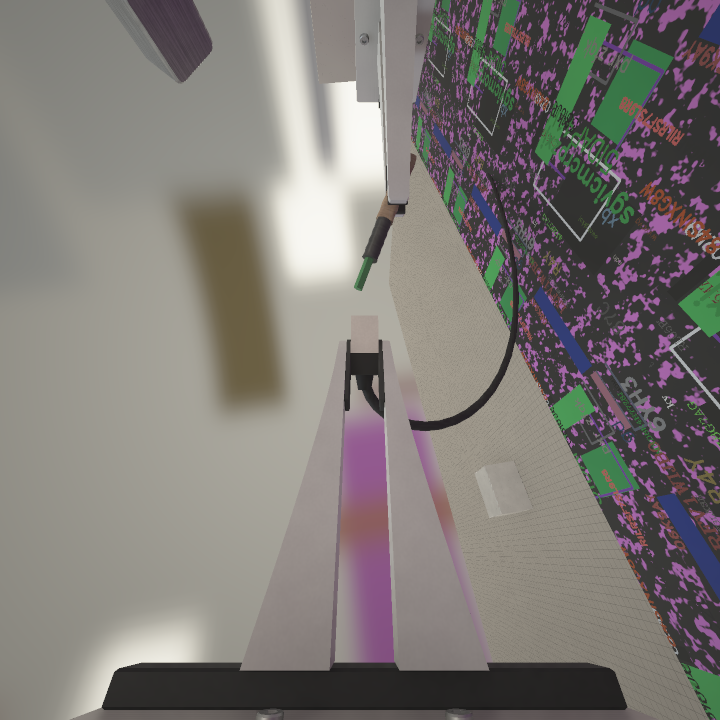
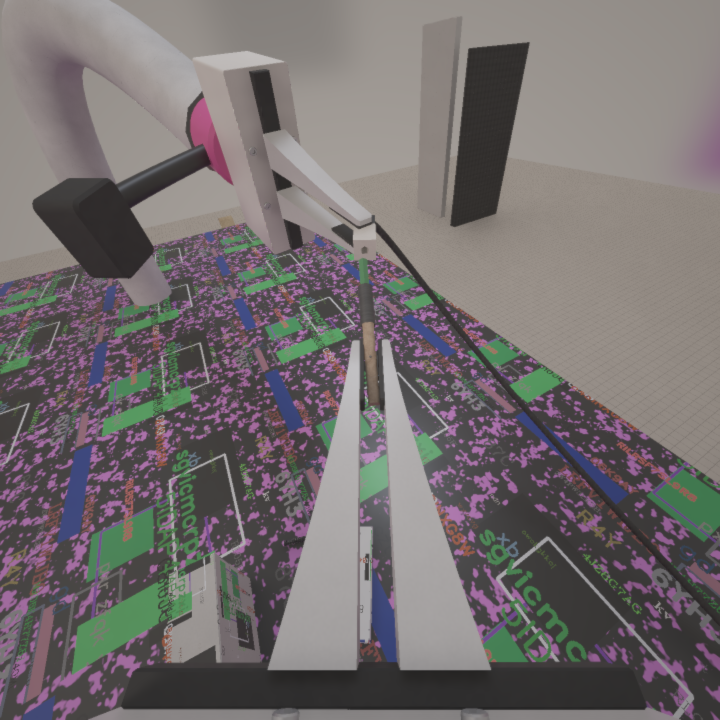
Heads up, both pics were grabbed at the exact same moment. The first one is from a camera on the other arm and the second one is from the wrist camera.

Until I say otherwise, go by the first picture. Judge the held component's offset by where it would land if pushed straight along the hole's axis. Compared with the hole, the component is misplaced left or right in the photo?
Left

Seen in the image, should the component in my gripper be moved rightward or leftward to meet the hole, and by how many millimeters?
Rightward, 2.7 mm

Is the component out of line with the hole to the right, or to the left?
left

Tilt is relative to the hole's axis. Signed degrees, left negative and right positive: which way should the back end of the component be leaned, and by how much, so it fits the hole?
-20°

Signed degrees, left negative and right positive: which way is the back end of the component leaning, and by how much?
+20°

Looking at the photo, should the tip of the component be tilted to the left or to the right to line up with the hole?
To the right.

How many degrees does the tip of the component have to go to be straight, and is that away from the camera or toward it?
3°, away from the camera

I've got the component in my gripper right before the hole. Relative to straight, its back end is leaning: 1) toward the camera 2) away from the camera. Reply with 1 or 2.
2

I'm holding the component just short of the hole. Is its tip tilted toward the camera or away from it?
Toward the camera.

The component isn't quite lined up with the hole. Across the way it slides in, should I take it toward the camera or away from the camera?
away

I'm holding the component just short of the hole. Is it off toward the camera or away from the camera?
It's off toward the camera.

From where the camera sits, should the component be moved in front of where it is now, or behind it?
behind
